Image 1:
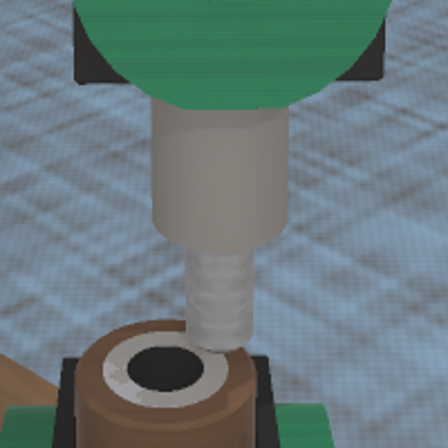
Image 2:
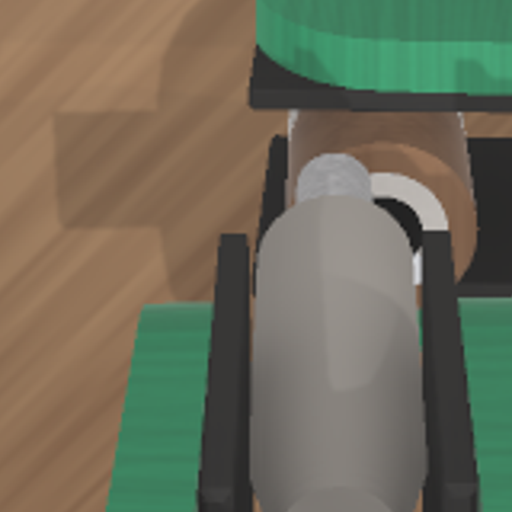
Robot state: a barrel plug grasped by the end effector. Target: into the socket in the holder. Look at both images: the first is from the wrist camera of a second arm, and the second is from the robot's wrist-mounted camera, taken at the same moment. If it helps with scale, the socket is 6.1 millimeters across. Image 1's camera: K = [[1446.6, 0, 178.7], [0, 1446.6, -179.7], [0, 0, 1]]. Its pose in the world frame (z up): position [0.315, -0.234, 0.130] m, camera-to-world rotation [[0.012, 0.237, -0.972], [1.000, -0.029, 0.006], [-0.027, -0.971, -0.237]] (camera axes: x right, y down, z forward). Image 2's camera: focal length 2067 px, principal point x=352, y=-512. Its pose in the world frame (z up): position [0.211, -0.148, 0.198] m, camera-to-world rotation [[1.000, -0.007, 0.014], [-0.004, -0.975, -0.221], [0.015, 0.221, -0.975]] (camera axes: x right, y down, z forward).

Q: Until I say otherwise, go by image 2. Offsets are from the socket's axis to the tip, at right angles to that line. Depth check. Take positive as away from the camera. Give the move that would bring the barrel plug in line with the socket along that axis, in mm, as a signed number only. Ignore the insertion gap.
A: +4.5
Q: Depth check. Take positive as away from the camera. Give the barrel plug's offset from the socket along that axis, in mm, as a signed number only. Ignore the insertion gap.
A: -4.5
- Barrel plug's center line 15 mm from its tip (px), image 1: x=219, y=170
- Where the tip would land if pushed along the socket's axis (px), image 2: x=334, y=180
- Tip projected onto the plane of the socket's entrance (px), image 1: x=219, y=341
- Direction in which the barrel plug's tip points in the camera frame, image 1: [0.00, 0.97, 0.24]
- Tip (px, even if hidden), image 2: x=334, y=181
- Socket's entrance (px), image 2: x=382, y=233
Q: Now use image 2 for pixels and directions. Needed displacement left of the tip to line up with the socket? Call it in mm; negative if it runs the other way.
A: -3.4
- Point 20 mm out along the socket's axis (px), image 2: x=391, y=403
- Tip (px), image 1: x=219, y=339
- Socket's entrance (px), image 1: x=165, y=368
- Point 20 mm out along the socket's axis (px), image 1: x=164, y=134
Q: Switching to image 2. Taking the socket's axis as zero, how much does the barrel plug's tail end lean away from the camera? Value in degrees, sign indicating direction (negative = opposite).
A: 0
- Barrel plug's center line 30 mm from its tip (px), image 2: x=337, y=447
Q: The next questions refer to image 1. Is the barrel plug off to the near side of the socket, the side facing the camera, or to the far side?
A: far
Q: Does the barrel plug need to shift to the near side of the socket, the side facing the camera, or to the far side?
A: near
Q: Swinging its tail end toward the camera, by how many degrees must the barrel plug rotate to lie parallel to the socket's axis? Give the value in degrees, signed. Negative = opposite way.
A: 0
